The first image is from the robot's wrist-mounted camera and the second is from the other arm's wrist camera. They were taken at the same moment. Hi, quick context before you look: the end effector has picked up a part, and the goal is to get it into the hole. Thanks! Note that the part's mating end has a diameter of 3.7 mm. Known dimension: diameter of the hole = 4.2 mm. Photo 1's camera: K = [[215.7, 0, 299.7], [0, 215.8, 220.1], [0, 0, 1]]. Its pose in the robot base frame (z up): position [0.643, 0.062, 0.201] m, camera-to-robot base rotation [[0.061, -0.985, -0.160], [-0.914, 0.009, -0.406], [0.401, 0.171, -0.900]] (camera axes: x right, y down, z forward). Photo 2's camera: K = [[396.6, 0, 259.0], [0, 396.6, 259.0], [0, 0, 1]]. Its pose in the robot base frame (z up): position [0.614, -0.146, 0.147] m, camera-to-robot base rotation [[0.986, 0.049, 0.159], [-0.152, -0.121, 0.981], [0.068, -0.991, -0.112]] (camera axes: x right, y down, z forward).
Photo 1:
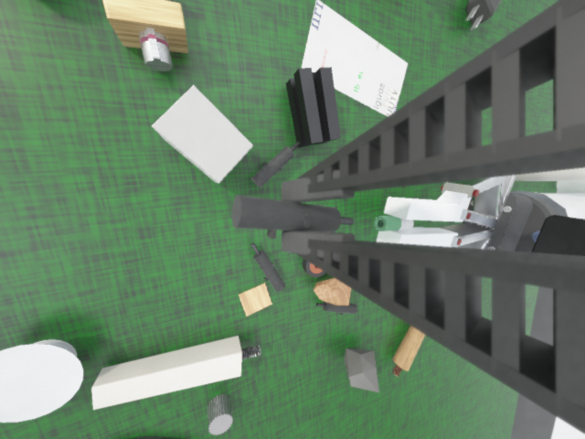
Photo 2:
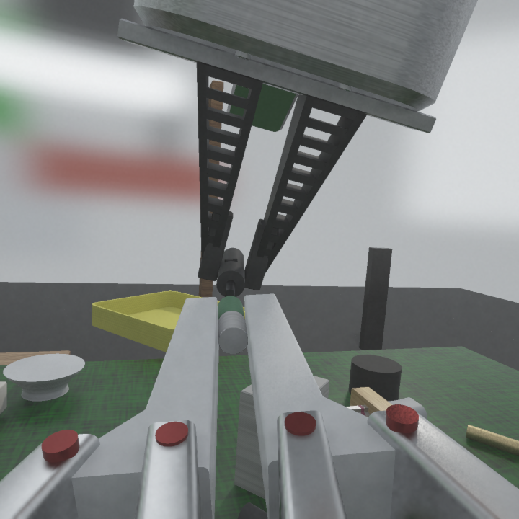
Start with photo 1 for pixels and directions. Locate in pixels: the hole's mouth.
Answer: (379, 223)
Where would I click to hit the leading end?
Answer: (351, 221)
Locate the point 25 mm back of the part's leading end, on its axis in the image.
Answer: (308, 217)
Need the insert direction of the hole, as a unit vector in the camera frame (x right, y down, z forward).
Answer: [0.85, 0.00, 0.53]
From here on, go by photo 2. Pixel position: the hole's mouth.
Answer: (230, 307)
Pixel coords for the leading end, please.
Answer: (230, 293)
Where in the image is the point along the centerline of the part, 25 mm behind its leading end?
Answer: (231, 275)
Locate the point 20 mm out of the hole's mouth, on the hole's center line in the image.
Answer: (228, 287)
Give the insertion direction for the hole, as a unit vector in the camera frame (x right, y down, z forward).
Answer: [0.11, 0.26, -0.96]
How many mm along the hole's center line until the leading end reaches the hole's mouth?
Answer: 19 mm
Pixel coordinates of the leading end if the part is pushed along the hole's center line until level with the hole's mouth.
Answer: (232, 313)
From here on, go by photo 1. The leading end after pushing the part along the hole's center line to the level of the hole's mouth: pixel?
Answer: (376, 221)
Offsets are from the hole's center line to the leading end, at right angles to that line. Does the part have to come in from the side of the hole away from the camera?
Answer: Yes
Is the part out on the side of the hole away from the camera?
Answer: Yes
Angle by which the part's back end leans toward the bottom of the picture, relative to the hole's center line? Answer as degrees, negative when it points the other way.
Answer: -4
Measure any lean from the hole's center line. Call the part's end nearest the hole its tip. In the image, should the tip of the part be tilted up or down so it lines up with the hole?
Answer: up
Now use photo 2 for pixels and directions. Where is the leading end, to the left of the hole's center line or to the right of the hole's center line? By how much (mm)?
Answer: 0 mm
